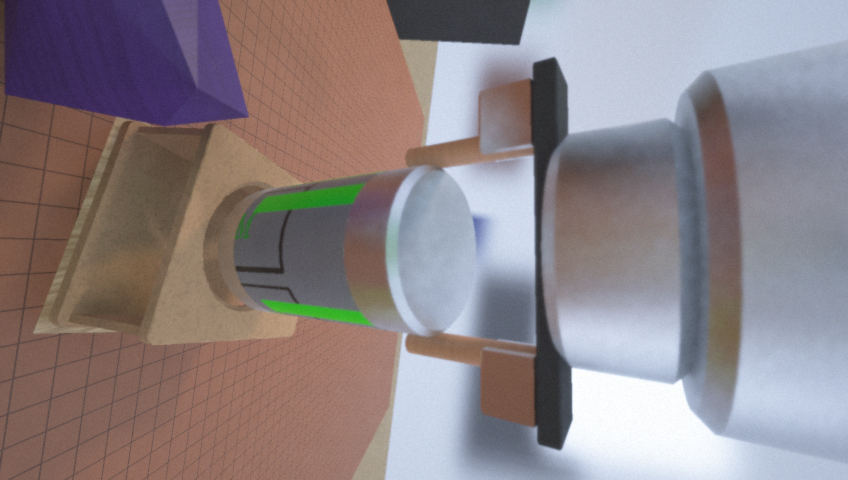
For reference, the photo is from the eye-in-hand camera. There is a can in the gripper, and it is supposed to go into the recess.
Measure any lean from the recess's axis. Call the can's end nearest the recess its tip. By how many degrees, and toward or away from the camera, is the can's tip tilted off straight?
20 degrees, away from the camera.
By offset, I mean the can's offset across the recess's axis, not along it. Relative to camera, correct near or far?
Far
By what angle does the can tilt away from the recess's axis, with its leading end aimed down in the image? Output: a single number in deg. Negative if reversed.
4
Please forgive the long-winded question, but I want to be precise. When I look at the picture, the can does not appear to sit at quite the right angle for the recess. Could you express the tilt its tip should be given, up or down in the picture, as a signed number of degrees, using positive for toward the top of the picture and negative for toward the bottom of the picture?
+4°
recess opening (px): (257, 246)
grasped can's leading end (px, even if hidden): (278, 250)
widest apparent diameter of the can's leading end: 113 px
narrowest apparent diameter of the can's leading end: 101 px
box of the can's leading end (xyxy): [221, 194, 322, 306]
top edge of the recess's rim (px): (267, 187)
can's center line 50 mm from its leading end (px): (364, 250)
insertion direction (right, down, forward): [-0.97, -0.09, 0.21]
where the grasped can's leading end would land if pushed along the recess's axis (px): (253, 247)
